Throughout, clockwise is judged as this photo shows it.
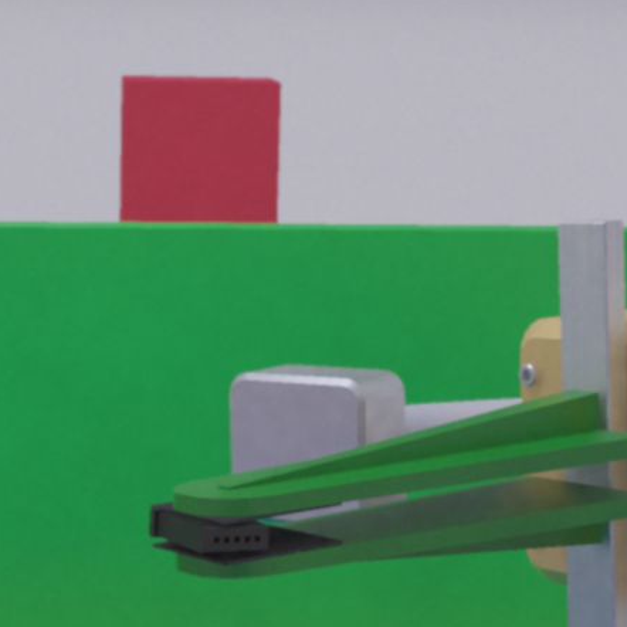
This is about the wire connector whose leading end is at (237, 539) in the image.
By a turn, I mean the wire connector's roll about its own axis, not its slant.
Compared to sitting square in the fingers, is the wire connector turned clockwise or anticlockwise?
clockwise
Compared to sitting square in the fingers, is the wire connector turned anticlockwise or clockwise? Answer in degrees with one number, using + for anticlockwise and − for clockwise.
-5
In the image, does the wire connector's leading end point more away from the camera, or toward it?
toward
